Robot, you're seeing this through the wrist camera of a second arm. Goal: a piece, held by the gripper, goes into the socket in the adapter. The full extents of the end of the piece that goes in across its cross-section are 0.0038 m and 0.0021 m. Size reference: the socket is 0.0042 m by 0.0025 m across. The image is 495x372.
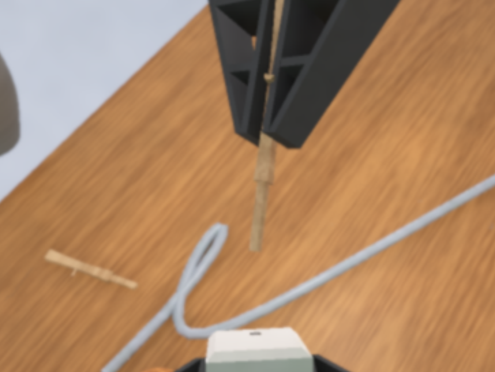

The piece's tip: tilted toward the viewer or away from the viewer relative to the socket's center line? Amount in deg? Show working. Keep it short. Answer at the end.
If it were straight, the piece would be seen about 87° from end-on
It's seen about 90° from end-on
Its tail end leans 90 - 87 = 3° away from the viewer, so its tip points toward the viewer
Final answer: 3° toward
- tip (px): (255, 251)
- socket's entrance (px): (255, 333)
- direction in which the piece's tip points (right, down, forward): [-0.12, 0.98, 0.15]
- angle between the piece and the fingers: 8°
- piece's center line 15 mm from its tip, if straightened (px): (252, 176)
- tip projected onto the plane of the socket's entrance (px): (258, 334)
